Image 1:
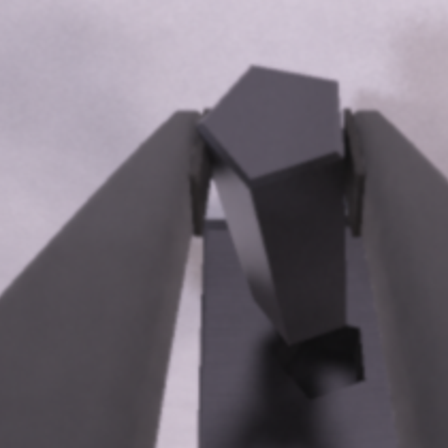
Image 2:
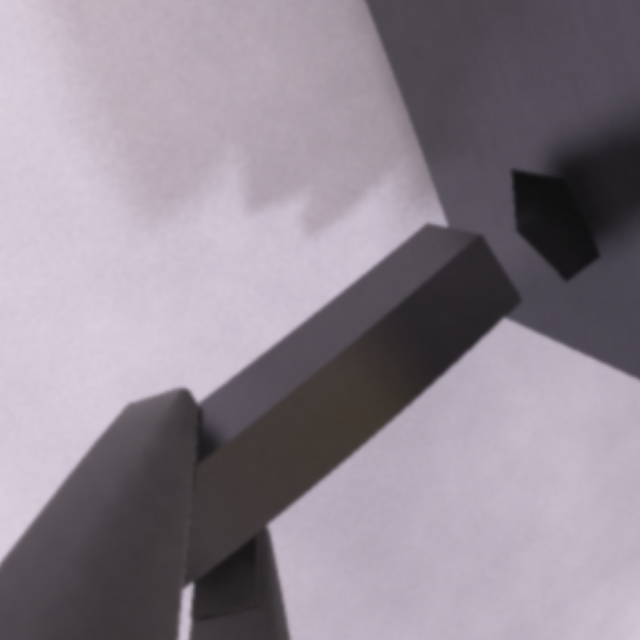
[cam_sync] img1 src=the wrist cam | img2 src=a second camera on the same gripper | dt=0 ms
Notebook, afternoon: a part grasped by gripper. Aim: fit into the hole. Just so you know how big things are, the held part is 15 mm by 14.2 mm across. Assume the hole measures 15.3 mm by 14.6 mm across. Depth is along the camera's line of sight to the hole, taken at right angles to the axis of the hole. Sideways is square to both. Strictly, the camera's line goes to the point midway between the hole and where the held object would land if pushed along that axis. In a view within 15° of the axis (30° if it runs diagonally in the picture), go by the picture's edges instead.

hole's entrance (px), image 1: [323, 355]
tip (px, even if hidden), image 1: [304, 300]
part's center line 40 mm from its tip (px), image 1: [282, 164]
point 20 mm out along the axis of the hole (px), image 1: [331, 297]
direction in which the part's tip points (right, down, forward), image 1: [0.09, 0.54, 0.83]
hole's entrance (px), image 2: [550, 224]
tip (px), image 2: [474, 268]
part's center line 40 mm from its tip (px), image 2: [205, 491]
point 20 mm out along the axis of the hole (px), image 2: [413, 312]
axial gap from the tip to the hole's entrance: 8.2 mm
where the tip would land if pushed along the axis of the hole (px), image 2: [524, 236]
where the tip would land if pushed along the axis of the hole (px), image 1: [303, 322]
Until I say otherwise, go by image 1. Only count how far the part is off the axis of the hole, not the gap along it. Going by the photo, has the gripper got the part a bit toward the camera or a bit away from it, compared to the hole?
A bit away from the camera, 5.5 mm.
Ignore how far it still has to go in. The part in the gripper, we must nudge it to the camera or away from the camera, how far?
To the camera, 5.5 mm.
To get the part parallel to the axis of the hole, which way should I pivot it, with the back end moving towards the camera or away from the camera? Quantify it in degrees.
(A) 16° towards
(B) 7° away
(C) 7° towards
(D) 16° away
B
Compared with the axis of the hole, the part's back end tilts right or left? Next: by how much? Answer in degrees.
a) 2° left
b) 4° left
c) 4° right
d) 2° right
b
